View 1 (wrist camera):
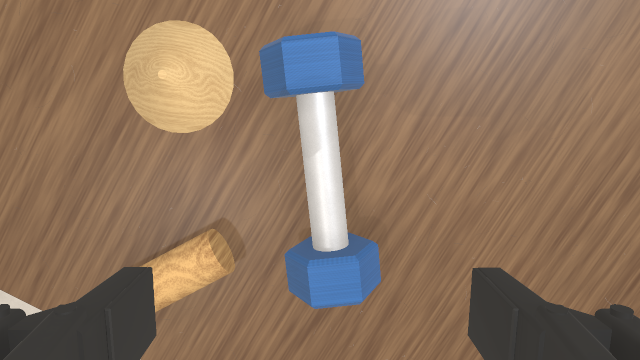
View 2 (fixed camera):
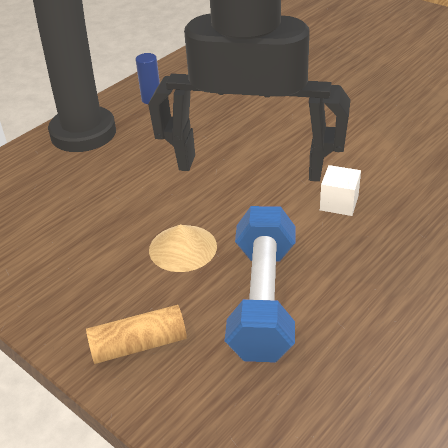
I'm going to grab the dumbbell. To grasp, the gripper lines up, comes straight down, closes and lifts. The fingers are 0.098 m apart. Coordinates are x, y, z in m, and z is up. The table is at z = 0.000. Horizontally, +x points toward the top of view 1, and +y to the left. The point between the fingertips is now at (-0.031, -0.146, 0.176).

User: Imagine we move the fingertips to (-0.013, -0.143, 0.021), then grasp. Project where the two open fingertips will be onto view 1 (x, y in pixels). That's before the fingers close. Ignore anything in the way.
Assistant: (235, 170) and (383, 170)

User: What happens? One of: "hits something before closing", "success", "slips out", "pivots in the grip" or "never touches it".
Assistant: success
